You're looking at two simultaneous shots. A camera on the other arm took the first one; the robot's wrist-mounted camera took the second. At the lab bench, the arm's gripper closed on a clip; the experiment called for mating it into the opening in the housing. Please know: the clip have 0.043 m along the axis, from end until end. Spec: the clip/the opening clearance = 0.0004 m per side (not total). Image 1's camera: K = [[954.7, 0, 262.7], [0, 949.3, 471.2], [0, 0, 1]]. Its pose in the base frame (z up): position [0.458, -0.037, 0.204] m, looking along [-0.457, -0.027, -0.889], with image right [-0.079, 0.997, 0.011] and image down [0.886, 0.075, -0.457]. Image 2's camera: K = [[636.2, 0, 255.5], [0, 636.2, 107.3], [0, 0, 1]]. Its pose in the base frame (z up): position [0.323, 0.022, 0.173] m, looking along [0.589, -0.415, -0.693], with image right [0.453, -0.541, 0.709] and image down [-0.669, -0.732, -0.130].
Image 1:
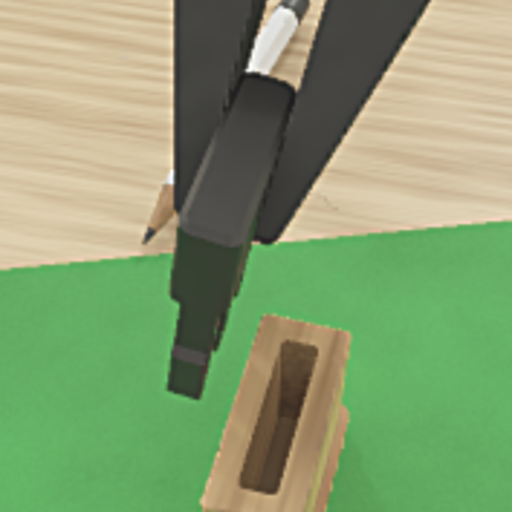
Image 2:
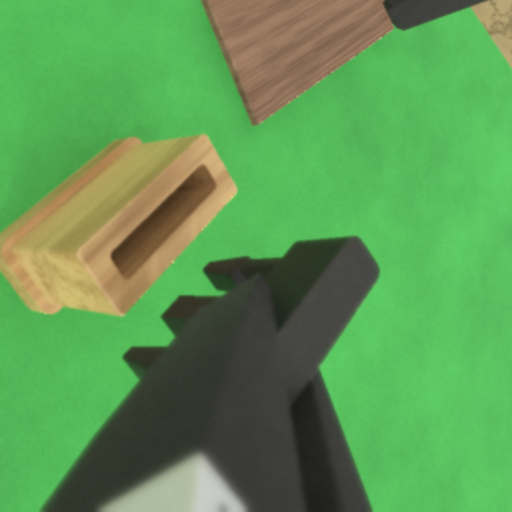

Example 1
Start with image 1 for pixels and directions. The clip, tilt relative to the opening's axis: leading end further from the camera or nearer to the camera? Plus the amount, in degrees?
nearer, 1.2 deg
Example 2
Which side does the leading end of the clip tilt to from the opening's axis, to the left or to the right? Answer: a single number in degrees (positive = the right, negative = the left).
-9.4
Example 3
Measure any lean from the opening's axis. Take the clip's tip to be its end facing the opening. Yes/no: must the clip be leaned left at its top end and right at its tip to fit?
yes
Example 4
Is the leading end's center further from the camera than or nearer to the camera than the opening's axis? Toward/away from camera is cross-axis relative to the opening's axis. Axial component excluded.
further
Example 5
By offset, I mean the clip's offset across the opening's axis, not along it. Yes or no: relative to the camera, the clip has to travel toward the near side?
Yes
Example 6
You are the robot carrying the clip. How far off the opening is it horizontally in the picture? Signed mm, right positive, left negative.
-12.5 mm
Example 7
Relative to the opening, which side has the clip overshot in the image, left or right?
Left
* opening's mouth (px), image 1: [279, 414]
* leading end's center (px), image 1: [204, 336]
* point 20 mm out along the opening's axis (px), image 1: [283, 345]
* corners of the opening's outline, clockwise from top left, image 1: [282, 338], [320, 346], [276, 497], [236, 487]
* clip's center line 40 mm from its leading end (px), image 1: [240, 162]
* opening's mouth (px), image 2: [167, 217]
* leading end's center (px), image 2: [177, 316]
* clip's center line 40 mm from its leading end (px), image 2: [309, 325]
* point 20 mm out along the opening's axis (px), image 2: [234, 216]
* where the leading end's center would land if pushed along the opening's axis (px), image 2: [172, 316]
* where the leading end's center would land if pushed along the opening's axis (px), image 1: [205, 341]
